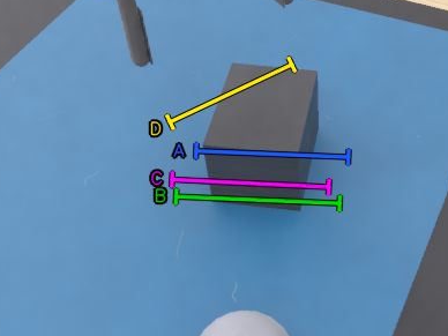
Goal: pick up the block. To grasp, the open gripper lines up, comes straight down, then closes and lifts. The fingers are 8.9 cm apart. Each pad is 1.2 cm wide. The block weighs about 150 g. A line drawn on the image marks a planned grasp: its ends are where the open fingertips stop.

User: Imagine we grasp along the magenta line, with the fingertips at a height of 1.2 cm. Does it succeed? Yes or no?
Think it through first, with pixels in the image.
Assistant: Open fingertips: (172, 179) and (328, 187)
Way in: clear.
The fingers overlap it by 3.5 cm from their tips.
Width at the pads: 5.1 cm
Once gripped, the pads press on it head-on.
Weight: about 150 g
Center of mass: (265, 135), 2.8 cm horizontally from the middle of where it's gripped
The pads can hold that.
Answer: Yes
